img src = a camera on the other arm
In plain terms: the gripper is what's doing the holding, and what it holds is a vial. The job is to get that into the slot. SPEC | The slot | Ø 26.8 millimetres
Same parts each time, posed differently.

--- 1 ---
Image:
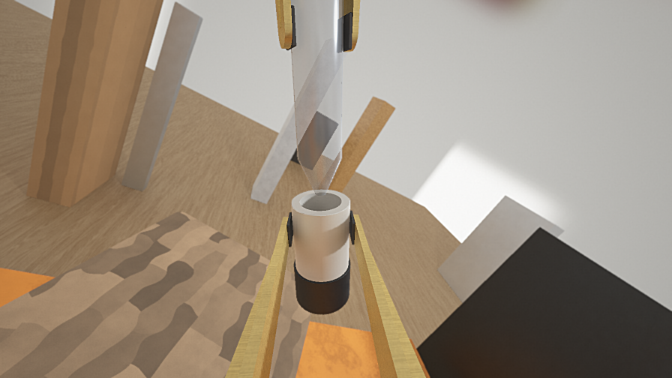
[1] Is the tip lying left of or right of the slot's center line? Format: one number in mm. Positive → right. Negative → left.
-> 0.0
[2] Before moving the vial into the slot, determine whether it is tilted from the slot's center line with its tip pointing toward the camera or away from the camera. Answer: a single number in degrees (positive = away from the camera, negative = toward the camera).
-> 0
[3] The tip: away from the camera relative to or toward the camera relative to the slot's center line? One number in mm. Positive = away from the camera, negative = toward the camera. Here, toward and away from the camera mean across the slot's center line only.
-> 0.0
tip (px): (320, 193)
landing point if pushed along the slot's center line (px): (320, 200)

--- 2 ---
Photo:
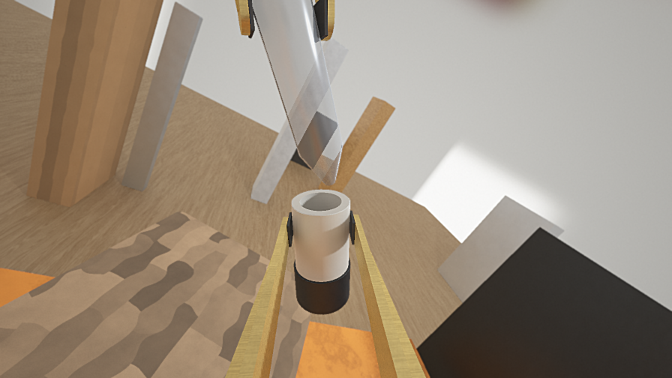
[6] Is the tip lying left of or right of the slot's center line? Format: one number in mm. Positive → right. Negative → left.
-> +6.0
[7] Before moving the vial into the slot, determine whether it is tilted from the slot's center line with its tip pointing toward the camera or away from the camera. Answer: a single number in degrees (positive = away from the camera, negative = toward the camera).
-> +9
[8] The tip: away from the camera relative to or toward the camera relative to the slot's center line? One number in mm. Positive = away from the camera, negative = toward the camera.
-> +1.8
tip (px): (330, 182)
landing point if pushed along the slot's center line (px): (330, 199)

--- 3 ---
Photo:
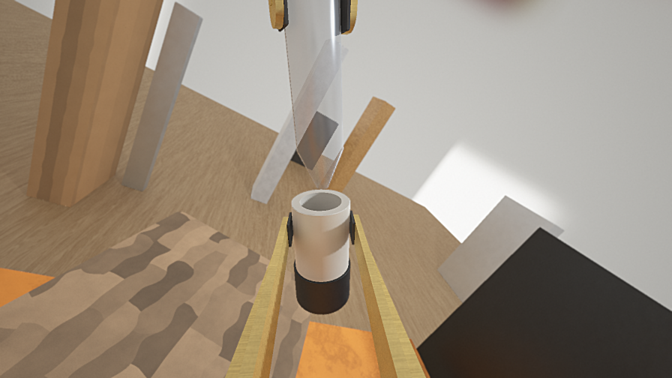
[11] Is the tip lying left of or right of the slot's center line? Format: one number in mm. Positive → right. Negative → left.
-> +1.2
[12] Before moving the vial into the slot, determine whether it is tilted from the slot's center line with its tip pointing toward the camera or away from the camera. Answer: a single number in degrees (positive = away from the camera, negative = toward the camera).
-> +1
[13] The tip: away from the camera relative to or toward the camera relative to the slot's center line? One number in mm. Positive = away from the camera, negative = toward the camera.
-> -5.8
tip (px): (322, 187)
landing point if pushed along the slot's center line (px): (322, 205)

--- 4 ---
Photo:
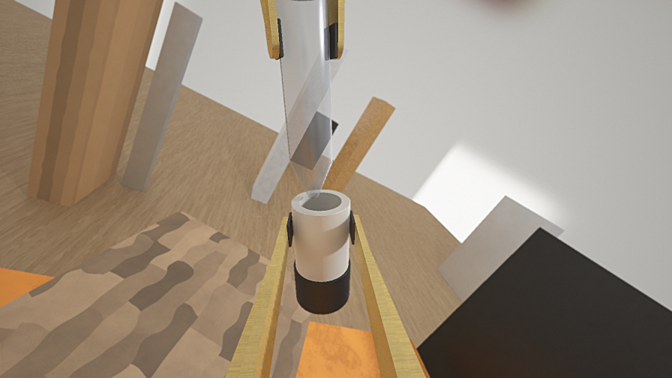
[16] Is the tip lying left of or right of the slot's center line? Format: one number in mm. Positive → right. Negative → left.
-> -4.7
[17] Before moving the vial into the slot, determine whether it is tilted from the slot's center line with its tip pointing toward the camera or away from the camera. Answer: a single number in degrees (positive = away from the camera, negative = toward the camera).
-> 0
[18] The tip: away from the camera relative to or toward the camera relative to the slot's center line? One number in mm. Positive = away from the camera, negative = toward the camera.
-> +4.3
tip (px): (313, 196)
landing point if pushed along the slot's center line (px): (313, 198)

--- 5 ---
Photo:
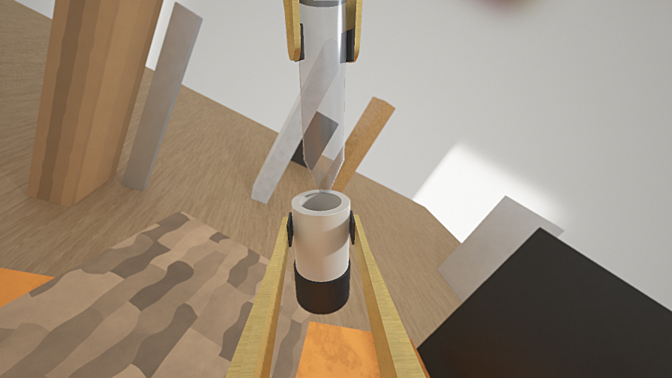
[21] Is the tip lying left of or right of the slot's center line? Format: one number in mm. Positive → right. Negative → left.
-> +2.7
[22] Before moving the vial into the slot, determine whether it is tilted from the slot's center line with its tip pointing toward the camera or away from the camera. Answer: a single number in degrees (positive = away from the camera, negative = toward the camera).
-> 0
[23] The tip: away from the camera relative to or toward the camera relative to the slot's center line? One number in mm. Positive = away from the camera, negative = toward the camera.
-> +11.7
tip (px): (324, 192)
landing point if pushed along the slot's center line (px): (324, 193)

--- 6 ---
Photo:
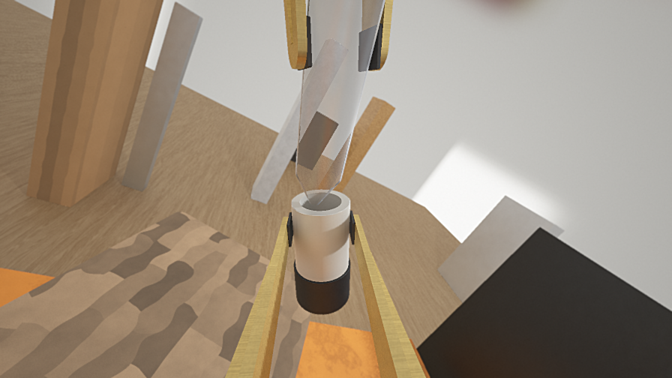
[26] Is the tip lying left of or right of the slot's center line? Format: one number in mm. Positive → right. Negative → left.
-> -4.1
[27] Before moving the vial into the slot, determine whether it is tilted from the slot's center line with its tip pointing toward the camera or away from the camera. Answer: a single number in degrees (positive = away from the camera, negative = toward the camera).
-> +21
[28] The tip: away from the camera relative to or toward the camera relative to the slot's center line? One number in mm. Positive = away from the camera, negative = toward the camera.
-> -3.5
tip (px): (314, 201)
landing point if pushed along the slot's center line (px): (314, 203)

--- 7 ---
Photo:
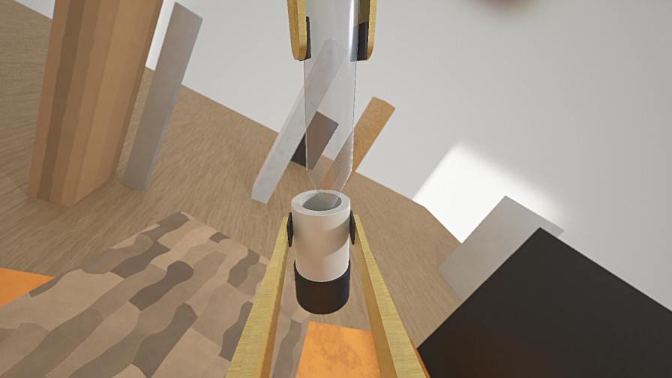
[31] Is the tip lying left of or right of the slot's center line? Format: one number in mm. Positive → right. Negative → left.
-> +4.9
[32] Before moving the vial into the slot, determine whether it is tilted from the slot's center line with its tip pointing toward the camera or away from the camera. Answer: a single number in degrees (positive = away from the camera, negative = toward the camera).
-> -1
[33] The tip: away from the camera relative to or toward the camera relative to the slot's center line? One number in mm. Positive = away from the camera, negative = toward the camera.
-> -7.1
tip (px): (328, 205)
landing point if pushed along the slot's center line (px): (328, 205)

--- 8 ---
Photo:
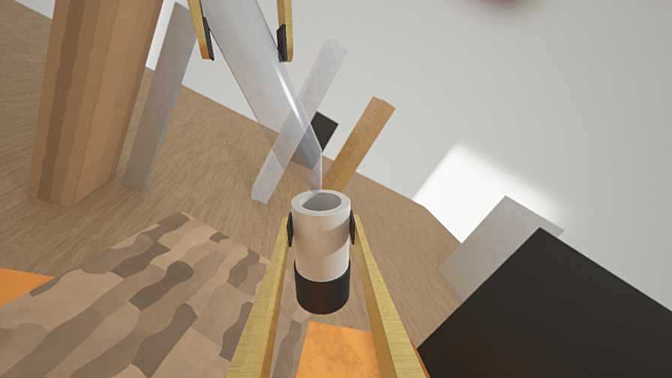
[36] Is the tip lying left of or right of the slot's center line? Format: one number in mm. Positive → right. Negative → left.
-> -2.1
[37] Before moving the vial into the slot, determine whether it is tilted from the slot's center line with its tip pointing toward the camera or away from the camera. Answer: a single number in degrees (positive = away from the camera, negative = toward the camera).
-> +2
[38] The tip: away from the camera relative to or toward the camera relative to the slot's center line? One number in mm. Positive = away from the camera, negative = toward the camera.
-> +3.8
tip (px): (317, 190)
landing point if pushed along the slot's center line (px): (317, 198)
